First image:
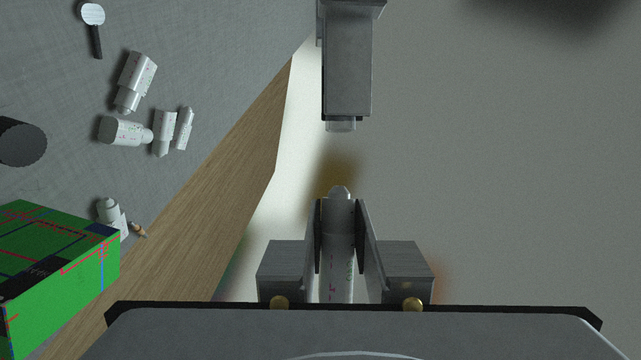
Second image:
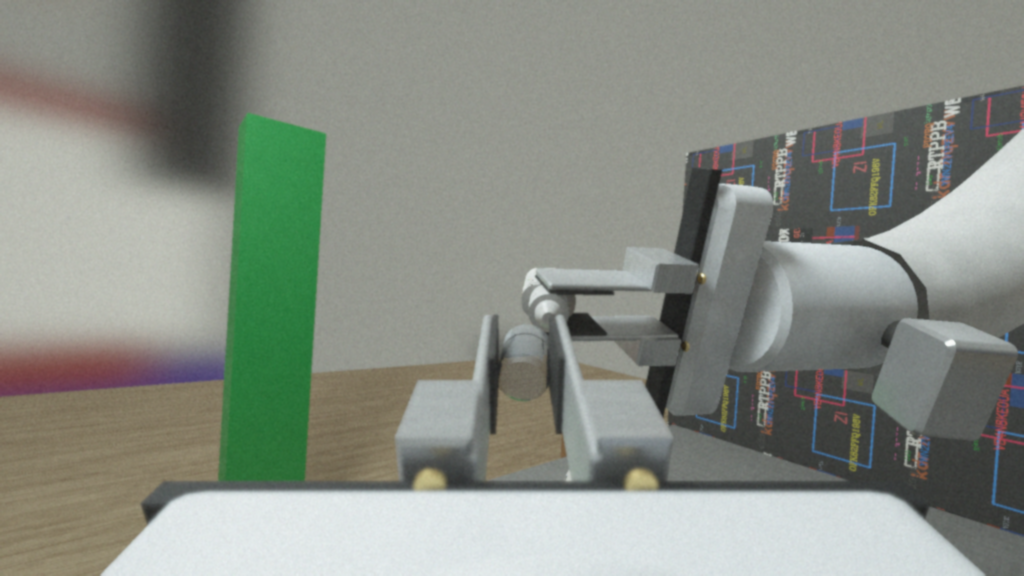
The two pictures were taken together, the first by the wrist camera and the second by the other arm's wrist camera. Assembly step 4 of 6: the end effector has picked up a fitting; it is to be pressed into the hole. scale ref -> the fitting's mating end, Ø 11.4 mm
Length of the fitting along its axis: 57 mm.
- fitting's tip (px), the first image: [339, 185]
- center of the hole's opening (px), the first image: [340, 130]
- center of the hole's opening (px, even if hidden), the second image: [527, 345]
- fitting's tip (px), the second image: [548, 318]
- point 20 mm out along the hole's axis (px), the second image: [529, 322]
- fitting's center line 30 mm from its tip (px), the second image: [548, 297]
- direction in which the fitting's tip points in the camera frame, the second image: [-0.09, 0.26, -0.96]
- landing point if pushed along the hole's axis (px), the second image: [547, 350]
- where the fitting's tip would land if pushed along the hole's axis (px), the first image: [339, 127]
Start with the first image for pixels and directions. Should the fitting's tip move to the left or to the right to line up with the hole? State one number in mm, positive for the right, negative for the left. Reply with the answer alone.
0.6
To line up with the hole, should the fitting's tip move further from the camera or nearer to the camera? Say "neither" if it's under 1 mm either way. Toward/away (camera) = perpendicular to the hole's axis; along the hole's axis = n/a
further
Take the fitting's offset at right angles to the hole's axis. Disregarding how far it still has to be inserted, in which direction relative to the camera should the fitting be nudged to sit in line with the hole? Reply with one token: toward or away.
away
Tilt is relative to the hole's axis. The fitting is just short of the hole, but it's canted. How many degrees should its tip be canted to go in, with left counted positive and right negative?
+3°
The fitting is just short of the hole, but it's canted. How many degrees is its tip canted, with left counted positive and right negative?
-3°
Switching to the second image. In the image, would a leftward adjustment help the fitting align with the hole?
Yes
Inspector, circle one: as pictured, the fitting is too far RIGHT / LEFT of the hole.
Right
